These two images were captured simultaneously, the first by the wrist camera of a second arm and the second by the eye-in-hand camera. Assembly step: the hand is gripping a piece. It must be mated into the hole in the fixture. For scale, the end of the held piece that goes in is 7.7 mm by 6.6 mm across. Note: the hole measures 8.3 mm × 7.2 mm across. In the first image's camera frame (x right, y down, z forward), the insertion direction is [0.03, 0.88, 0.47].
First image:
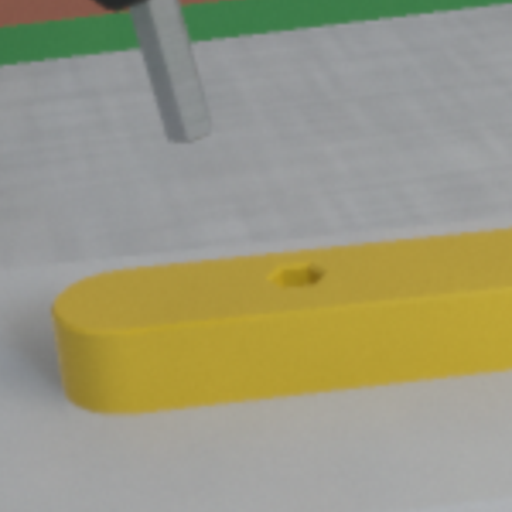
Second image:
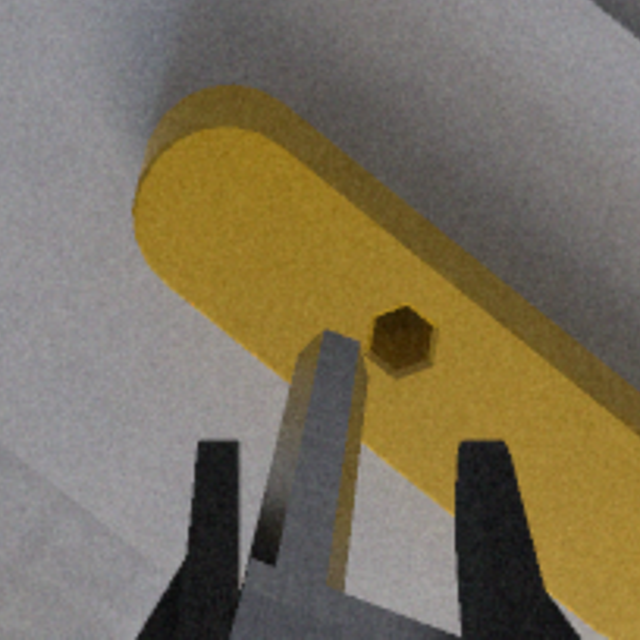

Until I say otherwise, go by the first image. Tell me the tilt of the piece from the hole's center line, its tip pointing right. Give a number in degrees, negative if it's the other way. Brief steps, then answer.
Tip at (191,134)
20 mm back along its center line: (155,8)
If it were straight, that would be at (175,4)
The difference has a component of 21.2 px left
At about 6.98 px/mm, that's 21.2 / 6.98 = 3.0 mm
Its back end leans asin(3.0 / 20) = 9° that way, so its tip points right
Answer: +9
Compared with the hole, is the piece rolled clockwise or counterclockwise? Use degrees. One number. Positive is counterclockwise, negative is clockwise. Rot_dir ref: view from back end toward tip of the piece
+23
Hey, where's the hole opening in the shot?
(296,274)
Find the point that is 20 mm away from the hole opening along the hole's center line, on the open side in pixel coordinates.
(285,155)
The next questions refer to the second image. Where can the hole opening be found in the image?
(402,340)
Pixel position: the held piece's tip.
(333,364)
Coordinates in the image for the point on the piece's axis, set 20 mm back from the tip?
(316,460)
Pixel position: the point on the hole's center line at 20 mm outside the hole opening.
(419,436)
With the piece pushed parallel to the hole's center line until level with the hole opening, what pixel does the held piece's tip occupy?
(325,259)
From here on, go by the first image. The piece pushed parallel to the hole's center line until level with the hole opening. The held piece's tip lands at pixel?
(207,279)
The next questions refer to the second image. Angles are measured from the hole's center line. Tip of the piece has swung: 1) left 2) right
2
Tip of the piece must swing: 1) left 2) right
1
